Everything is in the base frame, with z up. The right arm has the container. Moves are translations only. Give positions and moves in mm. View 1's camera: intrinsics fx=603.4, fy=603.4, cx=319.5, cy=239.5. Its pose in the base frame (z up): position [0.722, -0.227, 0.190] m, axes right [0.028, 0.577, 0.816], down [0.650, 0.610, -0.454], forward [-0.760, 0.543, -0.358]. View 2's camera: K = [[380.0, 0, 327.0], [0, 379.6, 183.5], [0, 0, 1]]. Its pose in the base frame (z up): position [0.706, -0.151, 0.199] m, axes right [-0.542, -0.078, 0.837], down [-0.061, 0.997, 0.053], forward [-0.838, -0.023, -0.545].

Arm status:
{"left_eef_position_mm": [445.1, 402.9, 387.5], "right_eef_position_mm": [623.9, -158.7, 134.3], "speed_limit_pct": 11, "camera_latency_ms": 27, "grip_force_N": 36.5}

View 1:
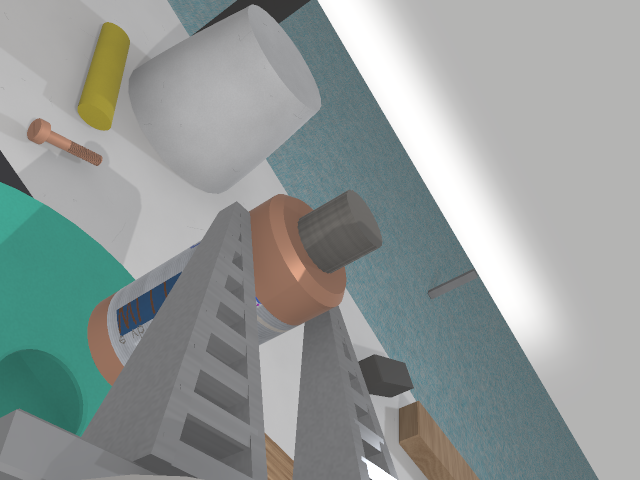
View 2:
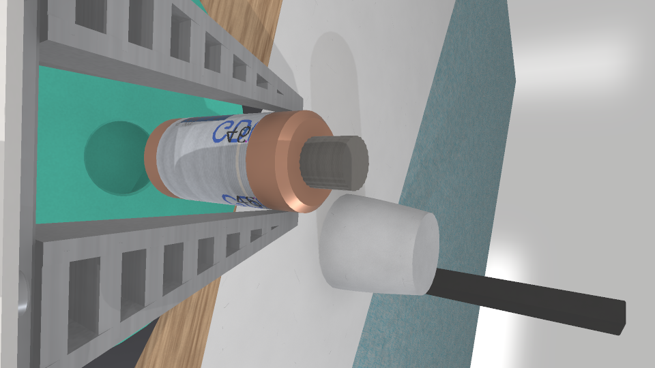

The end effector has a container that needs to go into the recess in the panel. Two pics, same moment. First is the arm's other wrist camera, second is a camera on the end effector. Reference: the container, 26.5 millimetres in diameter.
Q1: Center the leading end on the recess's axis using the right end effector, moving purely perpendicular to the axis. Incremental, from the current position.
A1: [-0.2, 0.2, 0.0]
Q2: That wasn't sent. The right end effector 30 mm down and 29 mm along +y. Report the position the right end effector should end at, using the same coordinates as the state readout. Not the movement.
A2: [623.9, -129.7, 104.3]
